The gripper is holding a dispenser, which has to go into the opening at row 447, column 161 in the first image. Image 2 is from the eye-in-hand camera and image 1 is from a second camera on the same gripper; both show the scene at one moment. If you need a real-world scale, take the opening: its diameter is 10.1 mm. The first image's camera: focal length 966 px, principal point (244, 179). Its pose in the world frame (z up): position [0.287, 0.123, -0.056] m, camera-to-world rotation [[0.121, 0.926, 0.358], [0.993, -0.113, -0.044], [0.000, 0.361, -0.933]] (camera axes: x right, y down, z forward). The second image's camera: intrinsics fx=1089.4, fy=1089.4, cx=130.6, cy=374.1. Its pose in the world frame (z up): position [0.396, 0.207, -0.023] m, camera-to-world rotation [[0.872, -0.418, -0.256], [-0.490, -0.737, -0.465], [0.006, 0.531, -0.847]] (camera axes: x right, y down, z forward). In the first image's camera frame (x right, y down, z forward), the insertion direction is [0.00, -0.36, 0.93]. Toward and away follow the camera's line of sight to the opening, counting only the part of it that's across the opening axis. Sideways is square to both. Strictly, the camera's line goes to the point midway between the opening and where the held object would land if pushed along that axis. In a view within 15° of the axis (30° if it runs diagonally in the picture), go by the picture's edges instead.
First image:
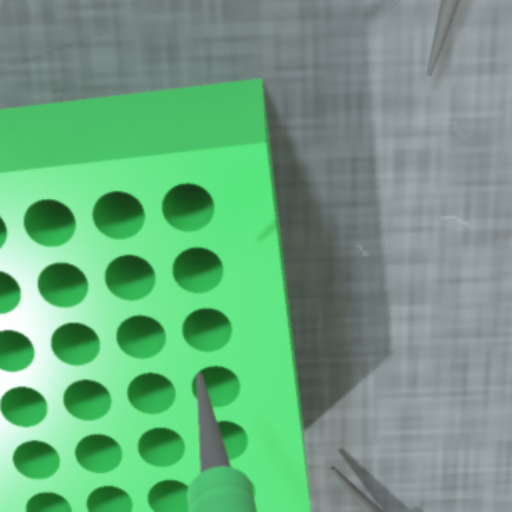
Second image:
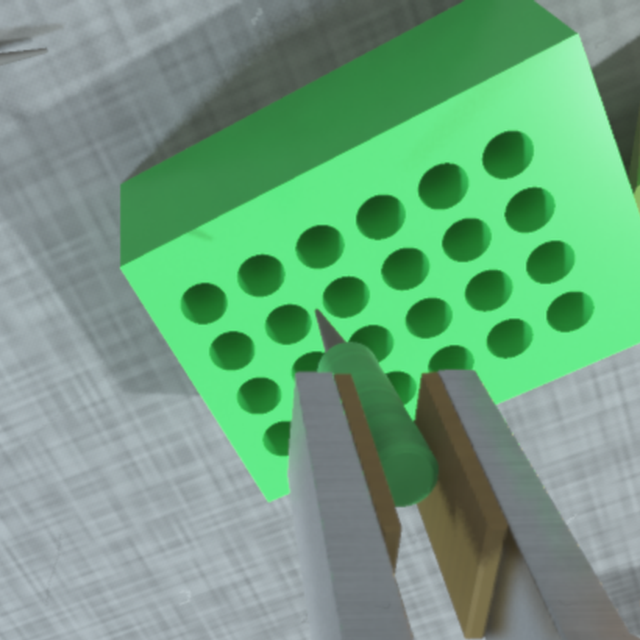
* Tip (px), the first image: (199, 375)
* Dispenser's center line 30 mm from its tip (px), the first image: (220, 497)
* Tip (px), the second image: (317, 310)
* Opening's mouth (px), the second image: (466, 240)
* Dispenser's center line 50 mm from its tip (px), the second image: (376, 425)
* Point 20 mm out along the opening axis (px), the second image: (494, 285)
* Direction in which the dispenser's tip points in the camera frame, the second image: [-0.02, -0.39, 0.92]
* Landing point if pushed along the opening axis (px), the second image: (299, 256)
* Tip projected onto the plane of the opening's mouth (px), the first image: (204, 310)
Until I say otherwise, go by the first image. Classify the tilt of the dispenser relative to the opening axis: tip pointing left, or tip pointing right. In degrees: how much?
Left, 9°
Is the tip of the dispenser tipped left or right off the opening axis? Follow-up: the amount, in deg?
Left, 9°
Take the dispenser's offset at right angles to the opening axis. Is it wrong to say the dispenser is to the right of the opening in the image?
No
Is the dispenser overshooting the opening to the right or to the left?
right
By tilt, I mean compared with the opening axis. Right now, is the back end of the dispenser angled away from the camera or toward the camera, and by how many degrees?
Away from the camera, 3 degrees
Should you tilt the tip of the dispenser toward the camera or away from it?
away
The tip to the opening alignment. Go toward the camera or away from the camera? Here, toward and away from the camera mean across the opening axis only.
Away
